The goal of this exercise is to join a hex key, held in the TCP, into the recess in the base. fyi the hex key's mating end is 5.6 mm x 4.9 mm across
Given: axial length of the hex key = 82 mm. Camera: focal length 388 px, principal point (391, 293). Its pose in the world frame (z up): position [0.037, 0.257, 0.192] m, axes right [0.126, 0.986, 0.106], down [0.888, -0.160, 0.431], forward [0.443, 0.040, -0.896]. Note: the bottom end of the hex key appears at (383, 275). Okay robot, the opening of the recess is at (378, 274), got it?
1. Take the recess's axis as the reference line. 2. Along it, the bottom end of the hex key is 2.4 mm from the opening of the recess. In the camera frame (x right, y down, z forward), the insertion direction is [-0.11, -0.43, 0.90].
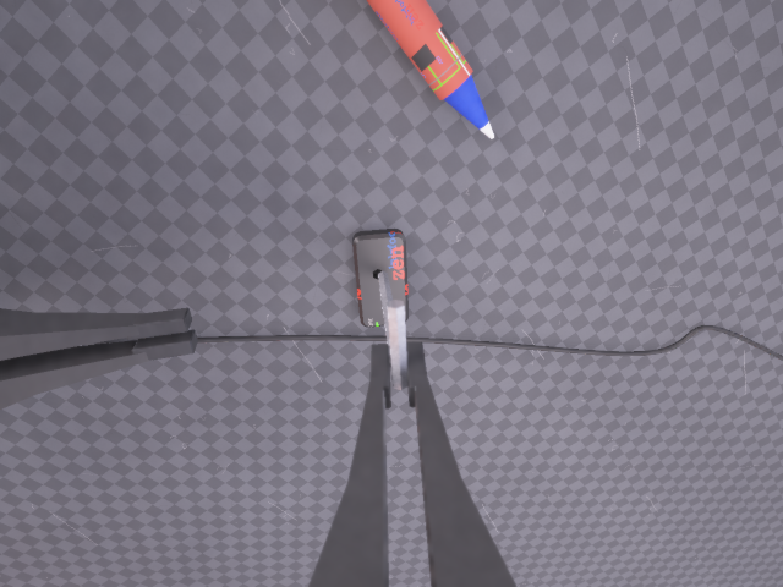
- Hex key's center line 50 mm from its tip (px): (391, 329)
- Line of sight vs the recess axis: 23°
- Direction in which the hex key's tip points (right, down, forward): [-0.09, -0.46, 0.88]
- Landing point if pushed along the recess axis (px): (382, 273)

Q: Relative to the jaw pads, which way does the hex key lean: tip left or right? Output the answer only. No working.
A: Left

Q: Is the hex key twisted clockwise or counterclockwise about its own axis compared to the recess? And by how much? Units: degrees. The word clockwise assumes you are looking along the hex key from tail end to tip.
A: Hard to tell from this view: somewhere between 5° clockwise and 24° counterclockwise. A closer look or another angle would help.

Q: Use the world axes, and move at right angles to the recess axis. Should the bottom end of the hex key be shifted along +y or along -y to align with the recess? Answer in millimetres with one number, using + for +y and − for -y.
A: -2.3

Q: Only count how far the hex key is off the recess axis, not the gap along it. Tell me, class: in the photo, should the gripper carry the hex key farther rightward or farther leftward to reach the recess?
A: It should carry it farther leftward.

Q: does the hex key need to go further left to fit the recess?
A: yes

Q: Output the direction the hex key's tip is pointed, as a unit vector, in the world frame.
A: [-0.03, 0.02, -1.00]

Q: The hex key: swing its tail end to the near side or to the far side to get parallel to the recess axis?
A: Near side

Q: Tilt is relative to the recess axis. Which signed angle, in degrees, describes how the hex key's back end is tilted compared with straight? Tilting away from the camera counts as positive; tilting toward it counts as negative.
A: +2°

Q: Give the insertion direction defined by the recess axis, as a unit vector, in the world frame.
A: [0.00, 0.00, -1.00]

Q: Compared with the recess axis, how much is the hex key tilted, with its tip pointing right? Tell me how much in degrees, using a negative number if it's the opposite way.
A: 1

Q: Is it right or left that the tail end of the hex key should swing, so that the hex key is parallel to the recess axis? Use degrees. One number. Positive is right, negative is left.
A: 1

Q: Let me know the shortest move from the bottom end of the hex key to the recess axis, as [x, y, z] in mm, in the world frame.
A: [-0.1, -2.3, 0.0]
